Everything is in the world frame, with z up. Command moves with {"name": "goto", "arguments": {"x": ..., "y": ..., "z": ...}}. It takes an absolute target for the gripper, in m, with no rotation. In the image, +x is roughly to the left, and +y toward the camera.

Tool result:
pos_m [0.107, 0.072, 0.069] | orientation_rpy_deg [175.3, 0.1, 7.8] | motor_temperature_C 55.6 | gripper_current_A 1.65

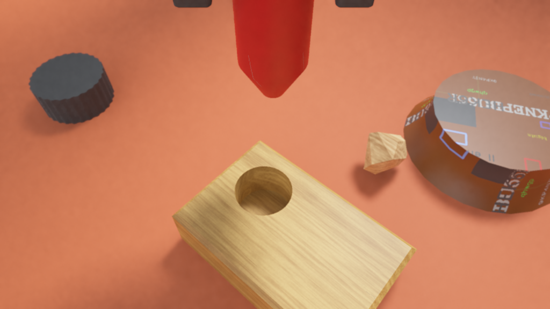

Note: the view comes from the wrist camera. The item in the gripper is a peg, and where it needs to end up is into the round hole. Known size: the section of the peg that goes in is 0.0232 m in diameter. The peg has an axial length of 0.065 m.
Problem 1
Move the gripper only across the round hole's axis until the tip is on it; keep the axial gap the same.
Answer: {"name": "goto", "arguments": {"x": 0.108, "y": 0.090, "z": 0.069}}
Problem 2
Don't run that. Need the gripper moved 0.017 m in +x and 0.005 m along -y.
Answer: {"name": "goto", "arguments": {"x": 0.124, "y": 0.067, "z": 0.069}}
